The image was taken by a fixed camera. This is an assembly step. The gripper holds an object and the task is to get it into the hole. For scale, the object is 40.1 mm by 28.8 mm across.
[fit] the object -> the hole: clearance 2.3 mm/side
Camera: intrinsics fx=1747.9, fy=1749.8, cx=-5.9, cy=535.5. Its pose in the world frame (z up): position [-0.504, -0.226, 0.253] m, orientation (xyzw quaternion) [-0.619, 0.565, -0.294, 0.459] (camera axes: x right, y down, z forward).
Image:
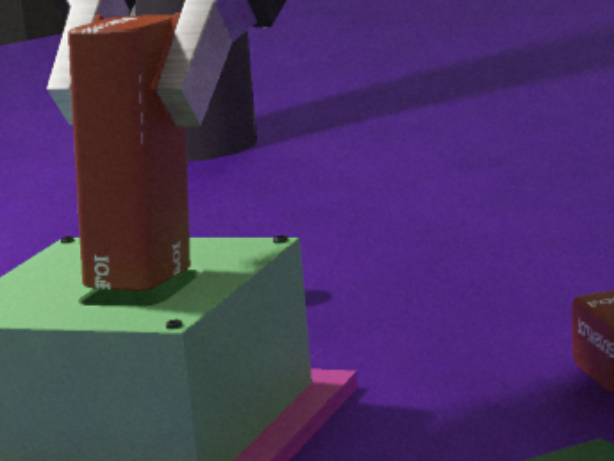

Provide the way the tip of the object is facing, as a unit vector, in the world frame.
[-0.06, 0.07, -1.00]
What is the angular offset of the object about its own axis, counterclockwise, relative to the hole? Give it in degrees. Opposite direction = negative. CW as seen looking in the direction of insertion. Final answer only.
0
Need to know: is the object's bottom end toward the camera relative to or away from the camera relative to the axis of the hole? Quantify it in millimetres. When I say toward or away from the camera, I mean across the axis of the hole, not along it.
Can't tell exactly from this view: probably between 2 mm toward and 8 mm away. I'd look again from closer, or from another side.
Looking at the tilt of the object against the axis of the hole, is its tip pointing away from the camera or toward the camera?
Toward
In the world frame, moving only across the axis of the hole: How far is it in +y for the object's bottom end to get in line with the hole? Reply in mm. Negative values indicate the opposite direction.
-1
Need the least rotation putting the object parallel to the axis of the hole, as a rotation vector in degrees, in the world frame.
[-4, -3, 0]
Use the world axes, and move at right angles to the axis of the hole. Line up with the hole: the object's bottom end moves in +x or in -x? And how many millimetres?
0 mm
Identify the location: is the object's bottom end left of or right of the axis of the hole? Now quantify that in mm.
1 mm left
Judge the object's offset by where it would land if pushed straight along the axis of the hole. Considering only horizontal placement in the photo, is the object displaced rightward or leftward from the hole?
It's displaced leftward.
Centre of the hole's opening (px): (141, 285)
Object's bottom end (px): (137, 277)
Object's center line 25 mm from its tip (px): (133, 209)
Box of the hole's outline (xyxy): [73, 266, 207, 306]
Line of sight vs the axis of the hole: 73°
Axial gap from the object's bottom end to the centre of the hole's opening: 3 mm
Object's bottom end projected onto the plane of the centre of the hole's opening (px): (138, 285)
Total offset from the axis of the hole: 1 mm
